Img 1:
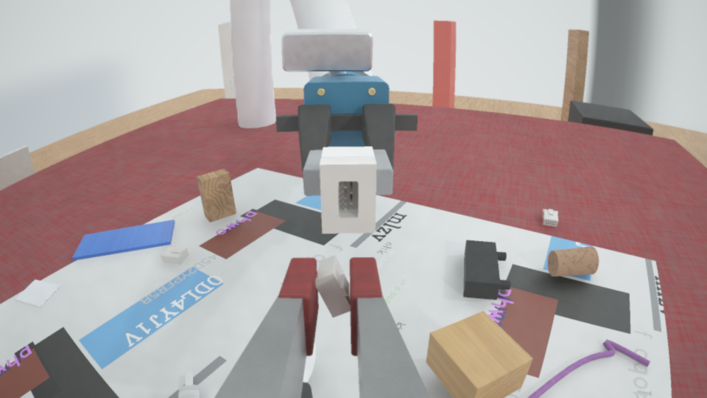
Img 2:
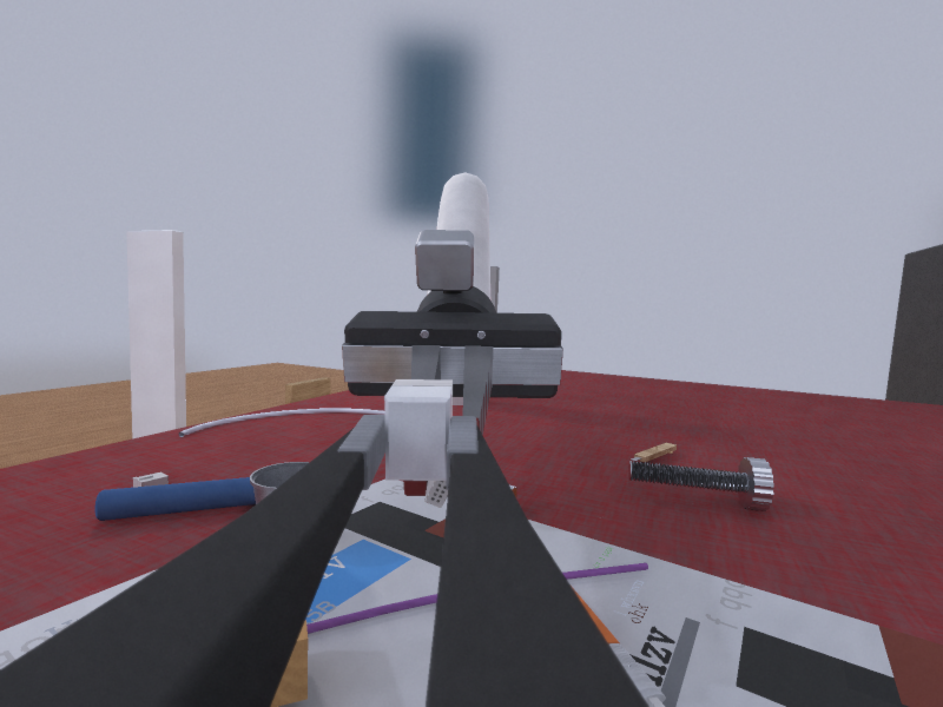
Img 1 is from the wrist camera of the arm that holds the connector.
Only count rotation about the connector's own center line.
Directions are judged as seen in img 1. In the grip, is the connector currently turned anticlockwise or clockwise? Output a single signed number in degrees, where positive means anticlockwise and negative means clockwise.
24
